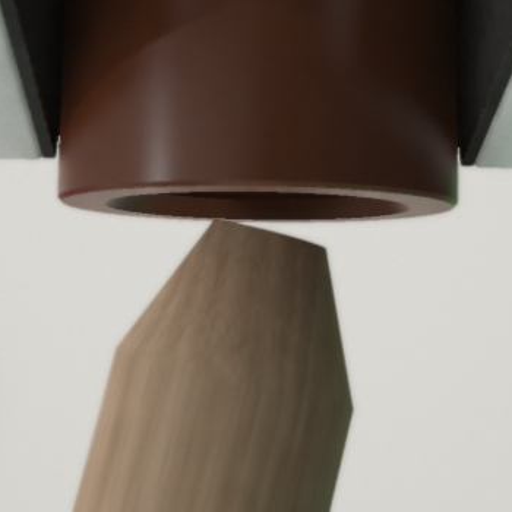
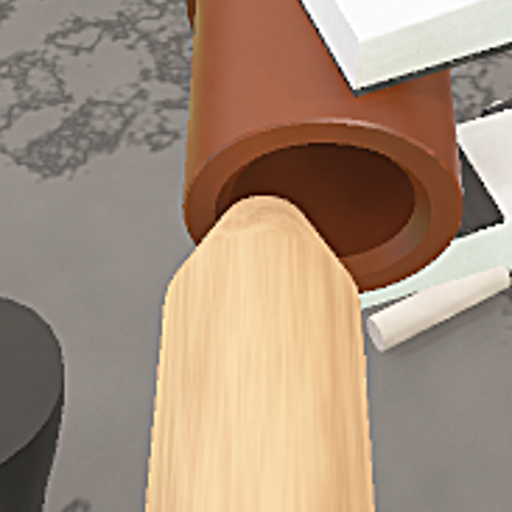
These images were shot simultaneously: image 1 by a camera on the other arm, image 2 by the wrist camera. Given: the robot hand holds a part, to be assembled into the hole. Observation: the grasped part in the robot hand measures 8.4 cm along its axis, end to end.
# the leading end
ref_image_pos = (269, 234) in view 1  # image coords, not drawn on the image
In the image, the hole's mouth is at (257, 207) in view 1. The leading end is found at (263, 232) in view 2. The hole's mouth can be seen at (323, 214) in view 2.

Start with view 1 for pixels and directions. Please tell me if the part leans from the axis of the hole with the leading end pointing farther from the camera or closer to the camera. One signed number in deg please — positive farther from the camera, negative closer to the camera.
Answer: 0
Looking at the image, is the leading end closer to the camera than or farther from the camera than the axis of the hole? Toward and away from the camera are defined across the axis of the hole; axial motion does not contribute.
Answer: Farther
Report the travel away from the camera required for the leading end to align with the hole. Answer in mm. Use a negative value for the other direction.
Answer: -7.9
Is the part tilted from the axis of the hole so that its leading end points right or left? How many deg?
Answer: 13° right
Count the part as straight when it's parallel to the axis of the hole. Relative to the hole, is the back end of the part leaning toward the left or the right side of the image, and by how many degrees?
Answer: Toward the left side, 13 degrees
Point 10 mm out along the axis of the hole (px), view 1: (255, 313)
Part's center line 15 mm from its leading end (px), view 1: (233, 378)
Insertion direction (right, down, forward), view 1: [0.02, -0.99, 0.14]
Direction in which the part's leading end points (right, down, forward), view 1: [0.24, -0.96, 0.13]
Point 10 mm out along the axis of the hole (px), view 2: (324, 278)
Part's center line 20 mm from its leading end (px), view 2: (262, 343)
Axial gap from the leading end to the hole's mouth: 2.0 mm
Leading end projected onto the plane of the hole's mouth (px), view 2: (263, 219)
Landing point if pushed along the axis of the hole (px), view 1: (270, 214)
